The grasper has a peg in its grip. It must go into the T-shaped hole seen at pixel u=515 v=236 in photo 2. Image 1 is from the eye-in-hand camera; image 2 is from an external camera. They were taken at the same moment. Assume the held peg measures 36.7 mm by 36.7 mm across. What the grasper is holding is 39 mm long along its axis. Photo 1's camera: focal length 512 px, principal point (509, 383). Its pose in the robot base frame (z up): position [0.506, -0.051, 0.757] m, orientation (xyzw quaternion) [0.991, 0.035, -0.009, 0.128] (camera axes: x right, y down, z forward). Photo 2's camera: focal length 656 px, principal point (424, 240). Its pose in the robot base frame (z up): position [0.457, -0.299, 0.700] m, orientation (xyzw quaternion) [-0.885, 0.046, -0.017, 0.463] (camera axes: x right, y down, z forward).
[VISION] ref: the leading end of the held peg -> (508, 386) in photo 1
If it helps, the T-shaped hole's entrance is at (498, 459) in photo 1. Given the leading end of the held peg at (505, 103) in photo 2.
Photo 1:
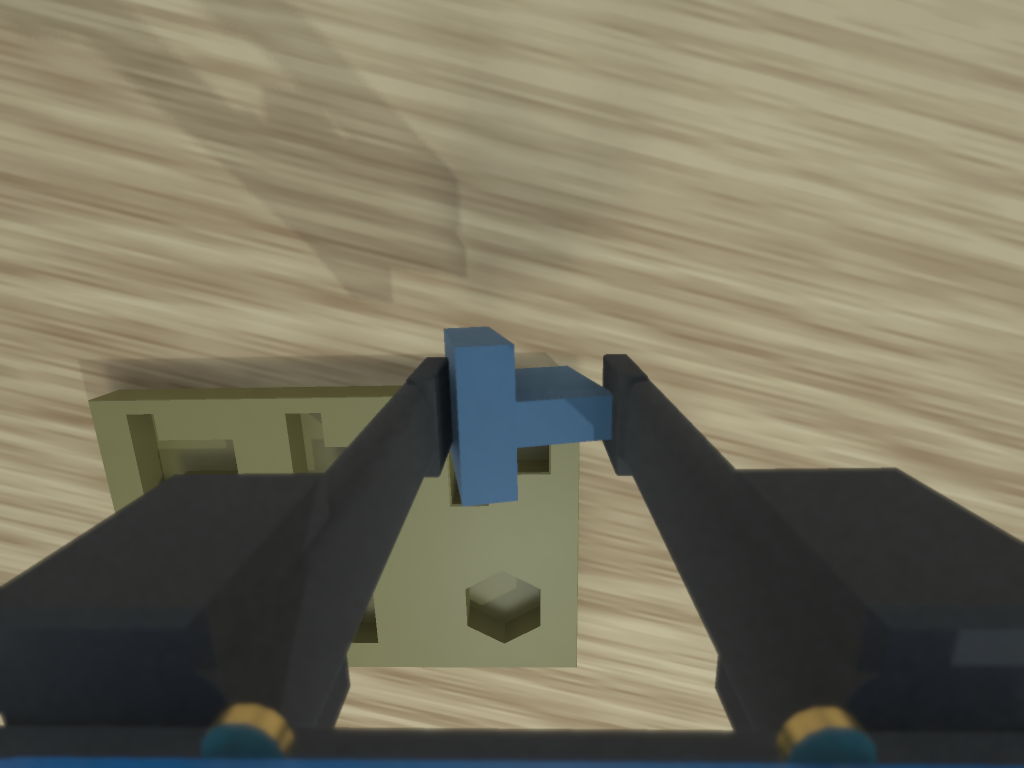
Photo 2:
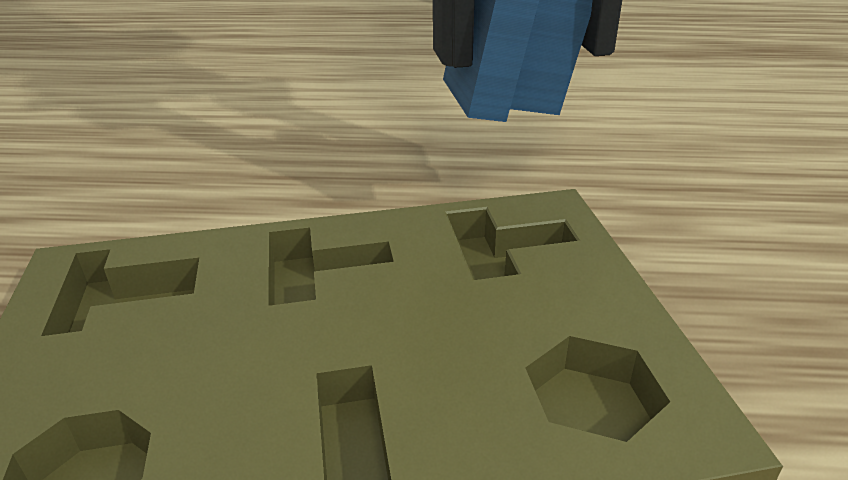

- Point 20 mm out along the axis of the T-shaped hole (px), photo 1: (496, 482)
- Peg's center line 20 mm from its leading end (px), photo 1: (522, 403)
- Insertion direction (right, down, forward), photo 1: [0.03, -0.25, 0.97]
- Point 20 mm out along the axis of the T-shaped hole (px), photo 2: (520, 182)
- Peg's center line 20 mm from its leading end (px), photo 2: (520, 45)
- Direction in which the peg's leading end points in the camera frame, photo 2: [-0.19, 0.85, 0.50]
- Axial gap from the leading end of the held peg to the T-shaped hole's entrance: 30 mm
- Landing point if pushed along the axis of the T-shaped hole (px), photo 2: (500, 180)
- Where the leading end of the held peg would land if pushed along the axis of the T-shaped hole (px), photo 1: (510, 364)
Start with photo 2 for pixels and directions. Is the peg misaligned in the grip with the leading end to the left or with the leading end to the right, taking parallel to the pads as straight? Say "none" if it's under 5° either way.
Left
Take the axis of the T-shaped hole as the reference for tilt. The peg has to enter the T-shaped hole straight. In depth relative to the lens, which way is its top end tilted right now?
Away from the lens
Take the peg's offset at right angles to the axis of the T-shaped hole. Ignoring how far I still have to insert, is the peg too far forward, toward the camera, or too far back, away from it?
It's too far back.
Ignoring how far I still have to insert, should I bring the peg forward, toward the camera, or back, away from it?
I should bring it forward.
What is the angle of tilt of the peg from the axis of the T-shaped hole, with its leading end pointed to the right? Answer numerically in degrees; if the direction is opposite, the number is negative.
-11
